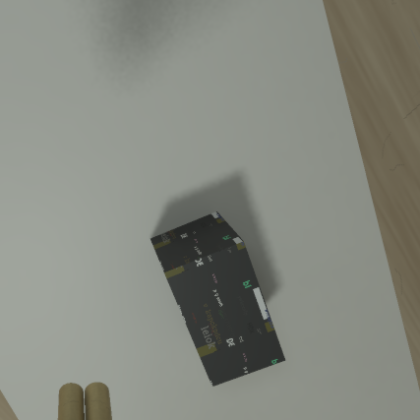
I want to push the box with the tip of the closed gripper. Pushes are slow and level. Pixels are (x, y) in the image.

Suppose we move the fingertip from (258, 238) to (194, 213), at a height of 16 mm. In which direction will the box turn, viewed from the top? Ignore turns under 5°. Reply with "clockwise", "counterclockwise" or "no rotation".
counterclockwise
